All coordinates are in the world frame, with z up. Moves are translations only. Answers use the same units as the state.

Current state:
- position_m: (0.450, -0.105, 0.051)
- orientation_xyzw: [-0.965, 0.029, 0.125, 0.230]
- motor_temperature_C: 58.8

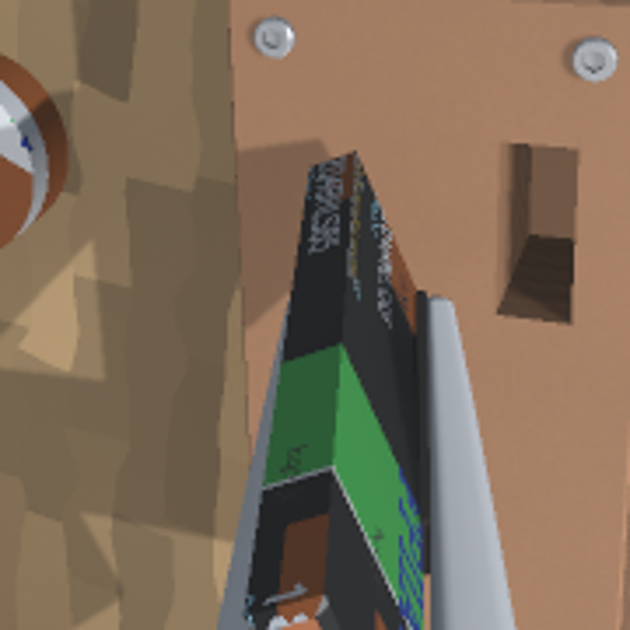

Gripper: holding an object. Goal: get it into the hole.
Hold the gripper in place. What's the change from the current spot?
(0.000, 0.000, 0.000)
